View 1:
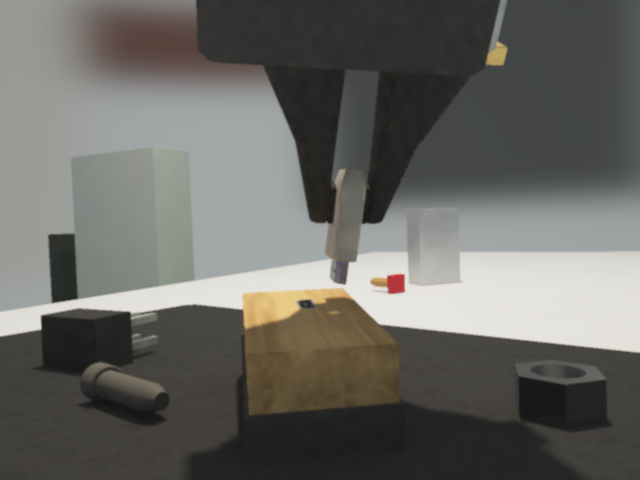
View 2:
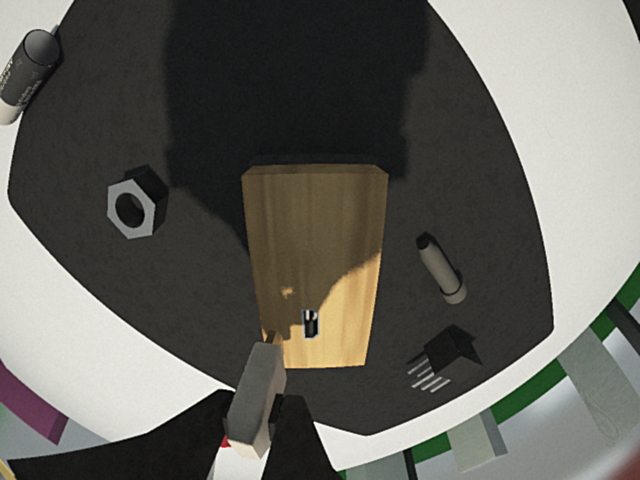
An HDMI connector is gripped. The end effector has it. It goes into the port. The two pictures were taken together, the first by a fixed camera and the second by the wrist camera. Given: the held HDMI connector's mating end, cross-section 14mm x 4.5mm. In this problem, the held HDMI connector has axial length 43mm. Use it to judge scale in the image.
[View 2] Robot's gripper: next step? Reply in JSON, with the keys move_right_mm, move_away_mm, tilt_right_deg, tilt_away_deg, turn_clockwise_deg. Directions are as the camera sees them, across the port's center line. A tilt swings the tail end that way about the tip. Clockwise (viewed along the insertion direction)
{"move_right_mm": 12.3, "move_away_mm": -3.3, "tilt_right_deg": 8, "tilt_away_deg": -1, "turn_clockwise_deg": 0}
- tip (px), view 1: (337, 281)
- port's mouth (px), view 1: (306, 304)
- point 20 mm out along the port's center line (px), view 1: (304, 251)
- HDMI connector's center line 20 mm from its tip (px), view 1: (343, 229)
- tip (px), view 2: (277, 343)
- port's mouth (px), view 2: (311, 324)
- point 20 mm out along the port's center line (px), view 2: (312, 365)
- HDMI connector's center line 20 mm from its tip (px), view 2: (263, 387)
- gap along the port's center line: 7.7 mm
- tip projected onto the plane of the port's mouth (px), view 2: (279, 329)
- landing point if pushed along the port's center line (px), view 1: (337, 300)

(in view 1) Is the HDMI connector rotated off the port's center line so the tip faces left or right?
left

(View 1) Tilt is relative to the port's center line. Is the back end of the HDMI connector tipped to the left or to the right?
right
